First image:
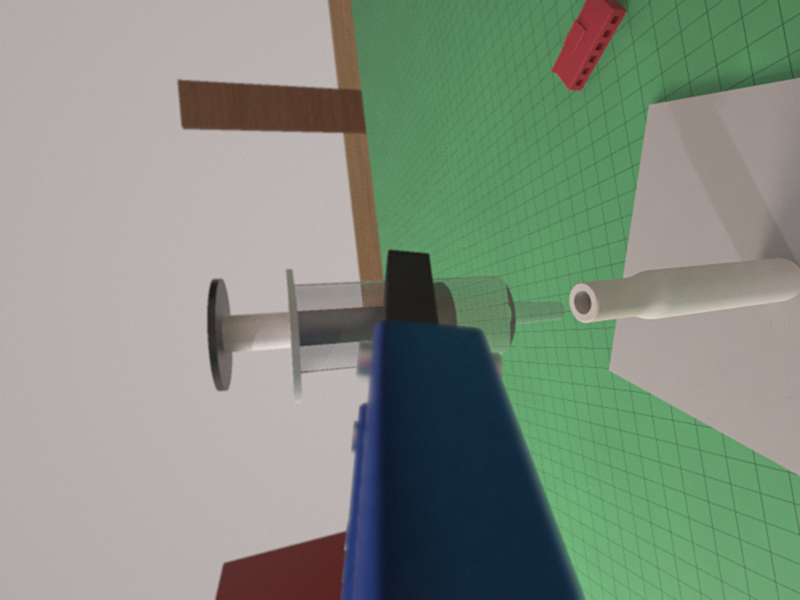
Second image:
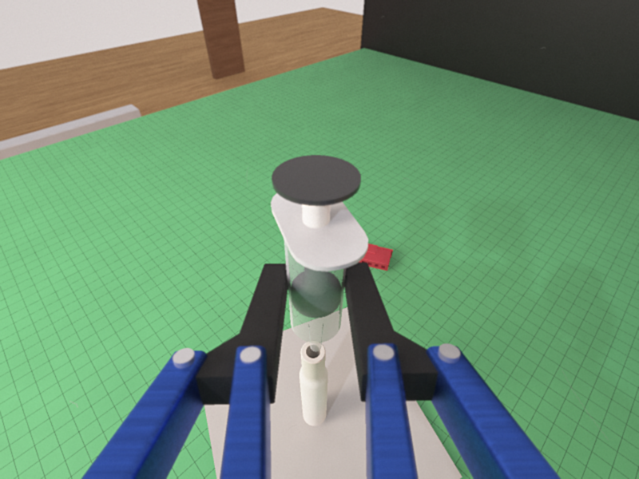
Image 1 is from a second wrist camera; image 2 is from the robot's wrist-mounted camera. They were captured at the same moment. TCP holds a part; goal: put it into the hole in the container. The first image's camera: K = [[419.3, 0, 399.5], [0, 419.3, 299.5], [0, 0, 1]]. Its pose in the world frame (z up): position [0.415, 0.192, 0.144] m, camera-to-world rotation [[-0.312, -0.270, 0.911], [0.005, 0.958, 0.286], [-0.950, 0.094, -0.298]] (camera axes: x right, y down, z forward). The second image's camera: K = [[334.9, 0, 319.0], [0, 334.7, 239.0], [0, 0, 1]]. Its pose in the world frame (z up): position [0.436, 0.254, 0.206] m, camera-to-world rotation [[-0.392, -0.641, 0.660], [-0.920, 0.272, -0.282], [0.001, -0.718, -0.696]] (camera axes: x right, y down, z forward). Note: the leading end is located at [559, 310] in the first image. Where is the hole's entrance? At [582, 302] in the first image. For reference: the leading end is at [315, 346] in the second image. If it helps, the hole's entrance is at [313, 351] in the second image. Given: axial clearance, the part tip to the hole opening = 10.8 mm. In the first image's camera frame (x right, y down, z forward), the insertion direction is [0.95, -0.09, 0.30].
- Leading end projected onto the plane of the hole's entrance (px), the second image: [316, 358]

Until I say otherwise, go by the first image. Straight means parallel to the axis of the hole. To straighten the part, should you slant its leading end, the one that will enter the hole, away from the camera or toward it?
away

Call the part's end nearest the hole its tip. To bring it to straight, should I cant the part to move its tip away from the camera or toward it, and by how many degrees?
Tip away from the camera, 2°
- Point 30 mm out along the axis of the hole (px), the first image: [488, 313]
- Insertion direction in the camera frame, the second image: [0.00, 0.72, 0.70]
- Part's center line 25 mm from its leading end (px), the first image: [473, 316]
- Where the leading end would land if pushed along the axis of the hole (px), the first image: [591, 306]

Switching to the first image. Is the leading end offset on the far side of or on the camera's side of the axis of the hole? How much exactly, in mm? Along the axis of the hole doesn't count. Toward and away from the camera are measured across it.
3.3 mm to the camera's side

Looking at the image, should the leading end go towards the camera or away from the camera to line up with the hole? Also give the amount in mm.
3.3 mm away
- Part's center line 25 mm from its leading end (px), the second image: [316, 311]

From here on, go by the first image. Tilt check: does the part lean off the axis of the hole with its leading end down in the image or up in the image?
Down

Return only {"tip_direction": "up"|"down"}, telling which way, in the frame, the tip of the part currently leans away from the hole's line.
{"tip_direction": "down"}

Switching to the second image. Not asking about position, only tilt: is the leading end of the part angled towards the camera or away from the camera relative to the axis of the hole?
Towards

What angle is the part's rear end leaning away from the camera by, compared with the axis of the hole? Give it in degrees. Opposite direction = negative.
3

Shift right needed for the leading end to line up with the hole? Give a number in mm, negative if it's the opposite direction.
-1.3

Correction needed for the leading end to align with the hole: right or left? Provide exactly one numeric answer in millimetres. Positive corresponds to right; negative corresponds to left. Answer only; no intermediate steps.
-1.3
